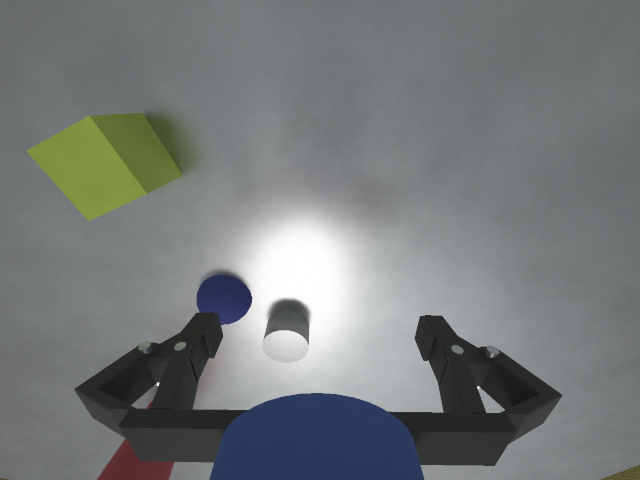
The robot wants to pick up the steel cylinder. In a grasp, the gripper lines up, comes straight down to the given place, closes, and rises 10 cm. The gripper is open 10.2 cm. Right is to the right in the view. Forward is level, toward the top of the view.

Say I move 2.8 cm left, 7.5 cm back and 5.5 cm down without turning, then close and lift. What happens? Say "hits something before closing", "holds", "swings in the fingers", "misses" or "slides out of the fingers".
holds
